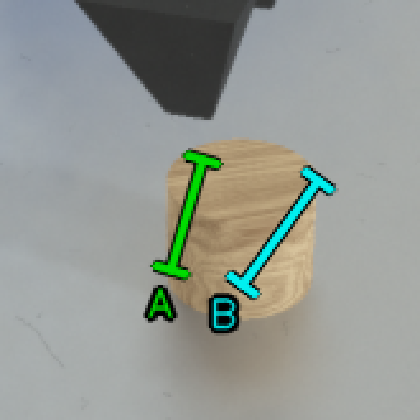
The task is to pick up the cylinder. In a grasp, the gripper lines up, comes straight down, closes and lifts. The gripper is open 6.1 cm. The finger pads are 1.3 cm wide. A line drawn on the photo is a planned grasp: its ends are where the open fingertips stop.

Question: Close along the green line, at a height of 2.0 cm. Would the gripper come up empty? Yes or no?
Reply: No
